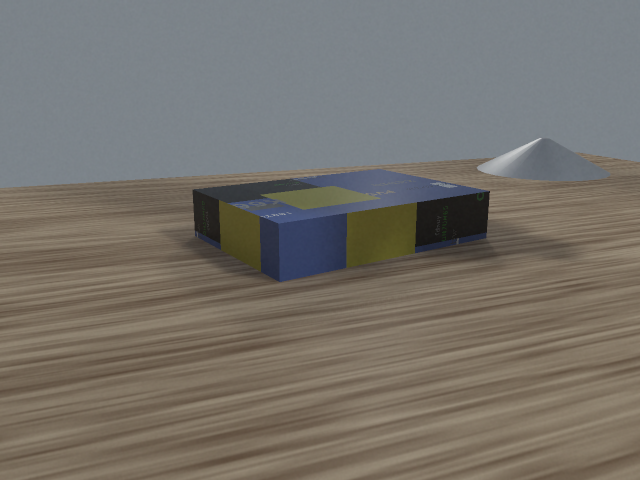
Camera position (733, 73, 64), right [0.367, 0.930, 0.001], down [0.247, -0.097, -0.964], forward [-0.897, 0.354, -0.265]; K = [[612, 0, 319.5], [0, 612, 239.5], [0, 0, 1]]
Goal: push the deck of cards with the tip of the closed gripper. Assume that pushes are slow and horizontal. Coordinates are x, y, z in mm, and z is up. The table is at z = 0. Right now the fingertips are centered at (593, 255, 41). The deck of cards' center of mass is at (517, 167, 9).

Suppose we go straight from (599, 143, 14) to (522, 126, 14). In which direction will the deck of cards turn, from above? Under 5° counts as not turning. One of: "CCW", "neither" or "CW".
CW
